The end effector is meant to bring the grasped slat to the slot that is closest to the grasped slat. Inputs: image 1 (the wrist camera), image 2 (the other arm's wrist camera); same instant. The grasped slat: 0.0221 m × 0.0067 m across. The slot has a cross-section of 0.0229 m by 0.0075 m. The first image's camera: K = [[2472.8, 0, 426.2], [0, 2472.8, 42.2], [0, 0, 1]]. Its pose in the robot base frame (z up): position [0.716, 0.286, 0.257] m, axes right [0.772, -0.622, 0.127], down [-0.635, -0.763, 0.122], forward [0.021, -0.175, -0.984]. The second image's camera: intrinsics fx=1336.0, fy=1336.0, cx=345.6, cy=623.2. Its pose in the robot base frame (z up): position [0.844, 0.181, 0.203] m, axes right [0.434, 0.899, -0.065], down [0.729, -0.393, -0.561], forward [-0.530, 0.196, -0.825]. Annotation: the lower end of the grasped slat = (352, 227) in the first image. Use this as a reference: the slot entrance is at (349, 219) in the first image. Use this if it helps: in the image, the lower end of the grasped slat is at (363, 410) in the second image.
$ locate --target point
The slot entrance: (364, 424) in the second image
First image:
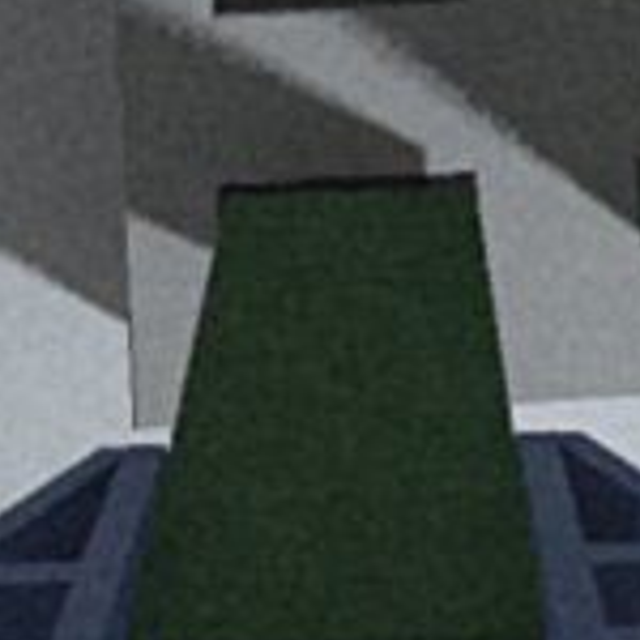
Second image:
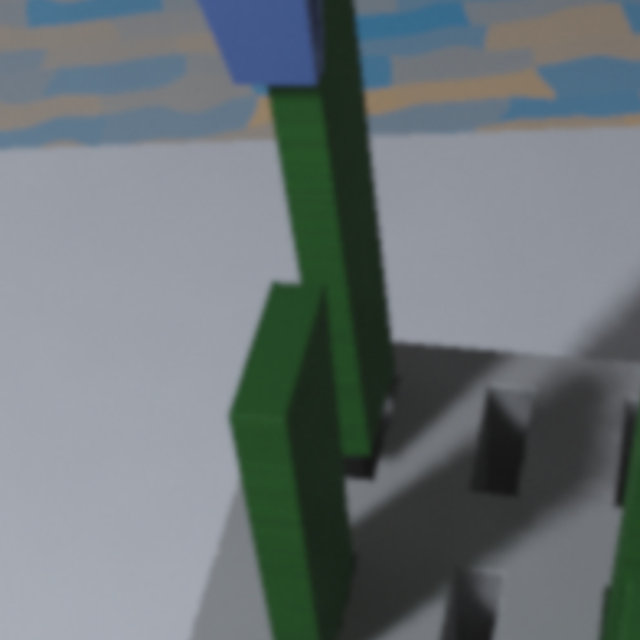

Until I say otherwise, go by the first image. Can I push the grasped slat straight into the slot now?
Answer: Not yet. Tilt the grasped slat's tail end 6 degrees to the right and 5 degrees toward the top of the picture, pivoting on its tip. Then guide it straight in.

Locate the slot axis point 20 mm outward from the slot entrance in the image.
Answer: (372, 266)

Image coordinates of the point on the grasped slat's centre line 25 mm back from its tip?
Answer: (349, 314)

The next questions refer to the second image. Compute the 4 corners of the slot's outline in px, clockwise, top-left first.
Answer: (355, 372), (398, 376), (374, 479), (328, 474)

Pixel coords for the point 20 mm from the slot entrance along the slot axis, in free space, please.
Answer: (357, 334)

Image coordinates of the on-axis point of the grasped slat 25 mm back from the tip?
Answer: (345, 279)

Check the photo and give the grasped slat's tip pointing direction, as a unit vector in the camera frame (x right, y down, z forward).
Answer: [0.12, 0.65, 0.75]

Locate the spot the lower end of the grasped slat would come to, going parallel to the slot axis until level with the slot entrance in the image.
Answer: (364, 424)

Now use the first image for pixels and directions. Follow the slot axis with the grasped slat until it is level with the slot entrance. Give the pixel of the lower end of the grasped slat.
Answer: (349, 219)
